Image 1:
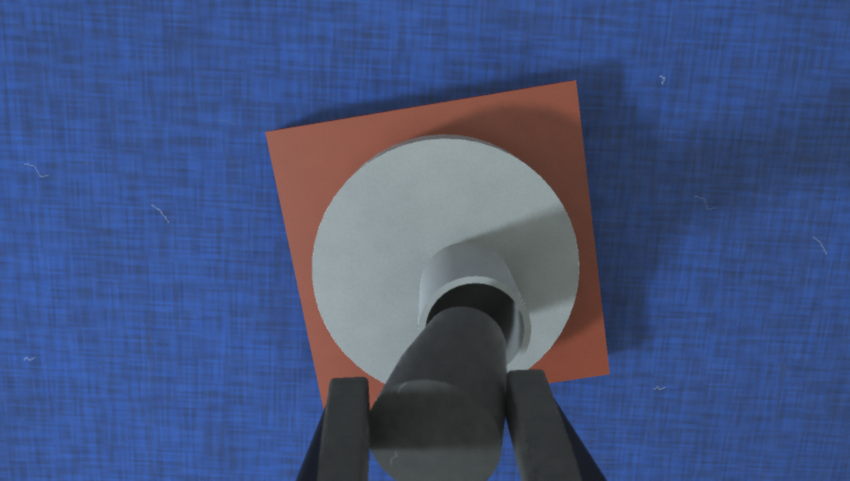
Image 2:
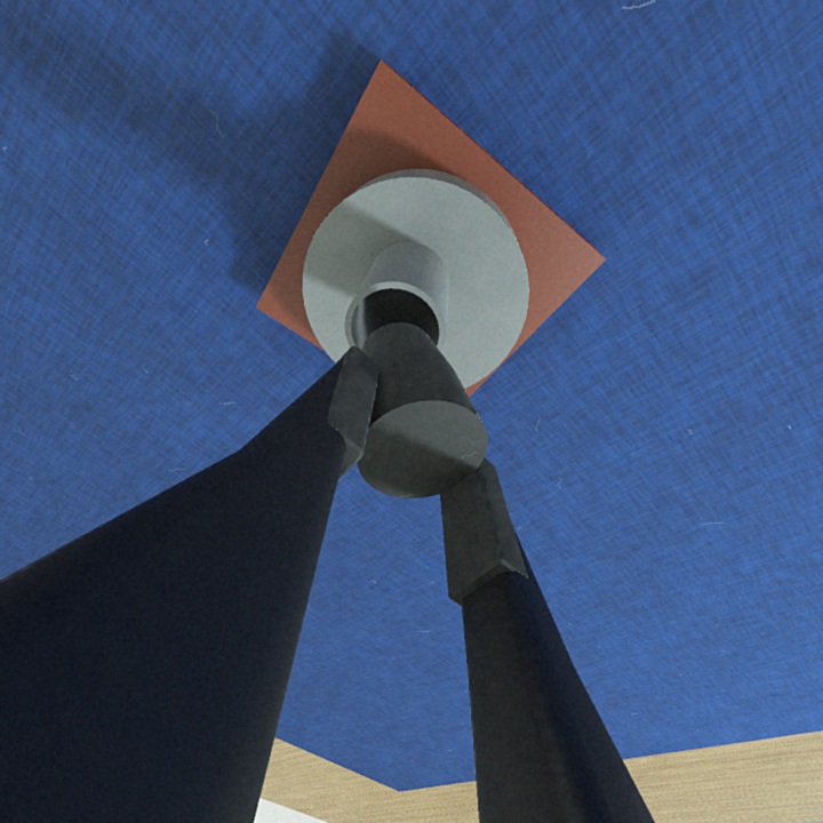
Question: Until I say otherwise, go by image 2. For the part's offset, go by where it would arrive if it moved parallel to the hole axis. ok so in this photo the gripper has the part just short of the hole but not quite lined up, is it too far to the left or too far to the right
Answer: too far to the right
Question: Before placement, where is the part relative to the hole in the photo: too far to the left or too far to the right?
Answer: It's too far to the right.
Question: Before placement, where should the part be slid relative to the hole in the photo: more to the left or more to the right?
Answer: It should be slid more to the left.
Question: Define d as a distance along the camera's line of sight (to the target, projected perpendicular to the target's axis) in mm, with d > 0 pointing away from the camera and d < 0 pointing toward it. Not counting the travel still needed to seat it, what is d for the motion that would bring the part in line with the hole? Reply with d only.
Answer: -1.8
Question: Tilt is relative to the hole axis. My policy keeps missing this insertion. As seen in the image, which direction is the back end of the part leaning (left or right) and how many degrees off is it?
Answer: Right, 15 degrees
